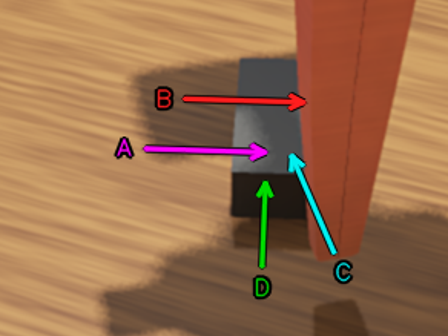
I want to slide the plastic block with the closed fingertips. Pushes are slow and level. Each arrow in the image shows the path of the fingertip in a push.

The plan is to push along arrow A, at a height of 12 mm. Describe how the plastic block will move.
It slides, and turns counterclockwise by about 25° (seen from above).
